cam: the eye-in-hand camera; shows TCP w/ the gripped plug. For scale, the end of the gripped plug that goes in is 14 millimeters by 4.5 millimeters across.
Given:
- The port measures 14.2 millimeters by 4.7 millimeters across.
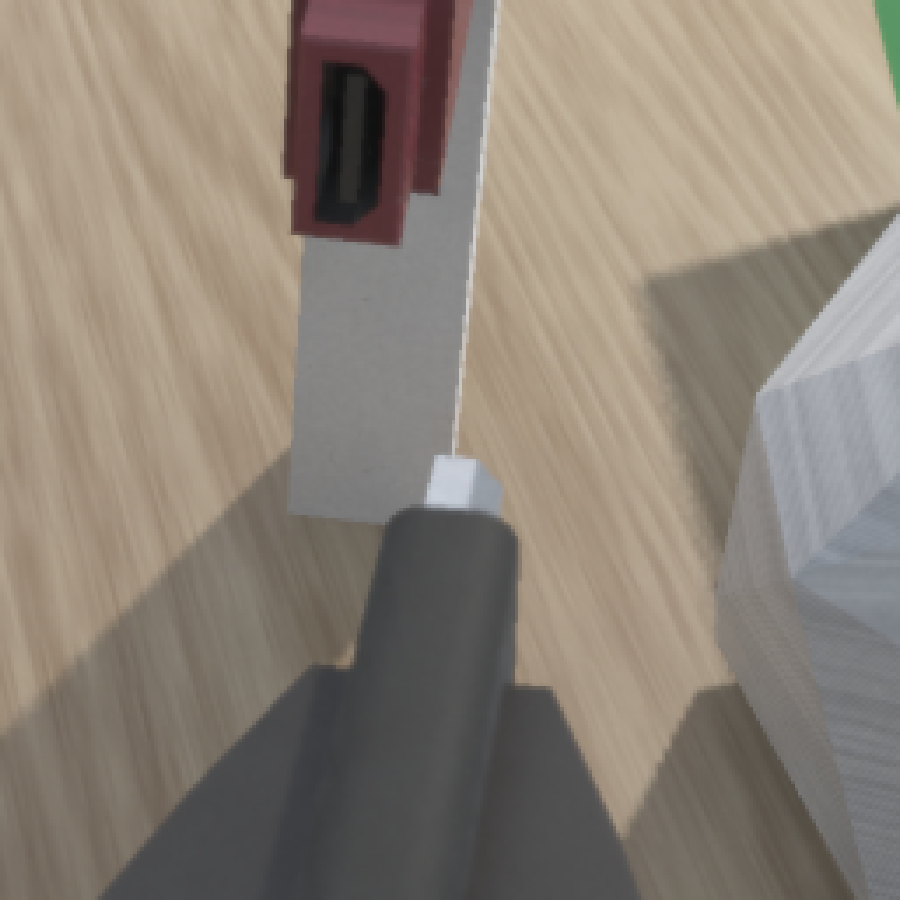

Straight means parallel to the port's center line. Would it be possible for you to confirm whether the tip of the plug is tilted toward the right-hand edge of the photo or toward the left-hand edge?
It is tilted toward the right-hand edge.
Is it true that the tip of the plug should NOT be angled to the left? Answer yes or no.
no
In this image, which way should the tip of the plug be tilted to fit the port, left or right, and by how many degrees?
Left, 3 degrees
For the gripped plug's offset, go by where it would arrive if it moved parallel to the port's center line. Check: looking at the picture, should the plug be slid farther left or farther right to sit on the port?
Farther left
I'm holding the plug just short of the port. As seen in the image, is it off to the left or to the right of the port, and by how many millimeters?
To the right, 12.9 mm
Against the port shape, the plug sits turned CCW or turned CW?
CCW
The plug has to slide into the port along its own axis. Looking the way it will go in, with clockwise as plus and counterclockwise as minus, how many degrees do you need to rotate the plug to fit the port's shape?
+4°
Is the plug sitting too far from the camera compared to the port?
Yes
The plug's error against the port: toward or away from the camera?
Away
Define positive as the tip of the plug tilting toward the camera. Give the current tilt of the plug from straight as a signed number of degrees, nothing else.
-4
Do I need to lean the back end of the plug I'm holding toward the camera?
No.
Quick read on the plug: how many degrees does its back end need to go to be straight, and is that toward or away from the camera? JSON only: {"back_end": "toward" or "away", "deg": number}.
{"back_end": "away", "deg": 4}
